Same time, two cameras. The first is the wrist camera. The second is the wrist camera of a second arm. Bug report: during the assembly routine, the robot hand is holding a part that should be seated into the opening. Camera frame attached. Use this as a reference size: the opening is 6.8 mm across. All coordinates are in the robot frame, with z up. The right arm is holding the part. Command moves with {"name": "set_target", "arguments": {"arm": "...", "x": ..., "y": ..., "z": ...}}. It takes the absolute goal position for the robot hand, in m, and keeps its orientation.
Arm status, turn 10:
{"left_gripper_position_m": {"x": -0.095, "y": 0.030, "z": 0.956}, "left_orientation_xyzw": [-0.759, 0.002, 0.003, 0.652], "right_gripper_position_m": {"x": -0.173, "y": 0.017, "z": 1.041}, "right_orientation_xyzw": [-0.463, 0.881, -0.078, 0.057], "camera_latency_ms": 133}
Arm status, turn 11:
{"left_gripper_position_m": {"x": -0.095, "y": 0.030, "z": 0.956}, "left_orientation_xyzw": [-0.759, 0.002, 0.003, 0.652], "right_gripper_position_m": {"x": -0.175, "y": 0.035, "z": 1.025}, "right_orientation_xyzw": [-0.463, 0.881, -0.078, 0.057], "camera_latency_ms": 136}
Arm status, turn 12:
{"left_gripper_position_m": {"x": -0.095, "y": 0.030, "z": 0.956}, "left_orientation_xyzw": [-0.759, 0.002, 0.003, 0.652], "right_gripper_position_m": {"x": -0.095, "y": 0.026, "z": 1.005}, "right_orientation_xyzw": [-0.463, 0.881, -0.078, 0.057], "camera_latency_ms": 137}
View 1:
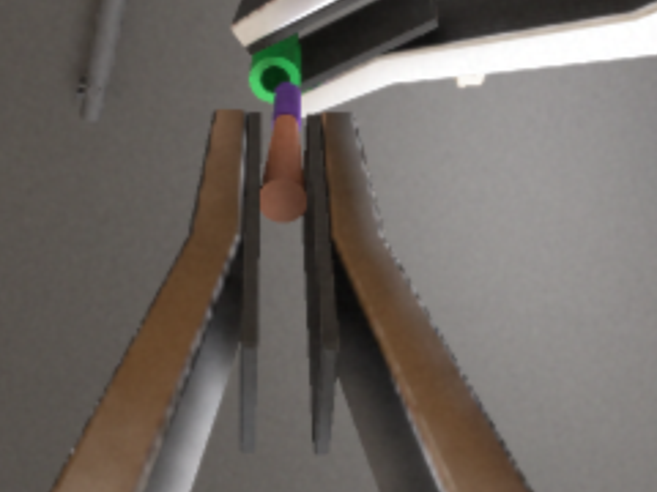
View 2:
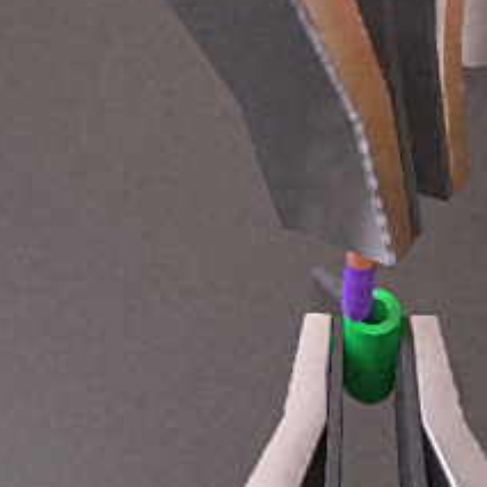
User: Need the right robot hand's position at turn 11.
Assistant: {"x": -0.175, "y": 0.035, "z": 1.025}
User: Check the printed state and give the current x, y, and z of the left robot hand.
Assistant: {"x": -0.095, "y": 0.030, "z": 0.956}
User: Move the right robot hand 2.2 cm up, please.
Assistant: {"name": "set_target", "arguments": {"arm": "right", "x": -0.095, "y": 0.026, "z": 1.027}}
